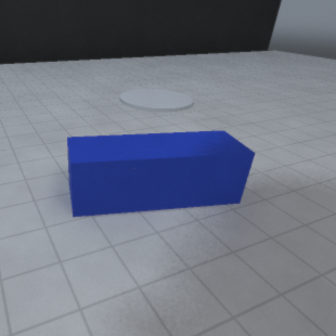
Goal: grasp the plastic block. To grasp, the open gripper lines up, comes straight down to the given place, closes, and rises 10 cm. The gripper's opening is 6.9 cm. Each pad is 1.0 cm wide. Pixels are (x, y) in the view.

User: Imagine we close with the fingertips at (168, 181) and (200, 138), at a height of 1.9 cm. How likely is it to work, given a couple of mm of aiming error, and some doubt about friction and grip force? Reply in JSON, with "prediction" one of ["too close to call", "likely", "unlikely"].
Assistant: {"prediction": "unlikely"}
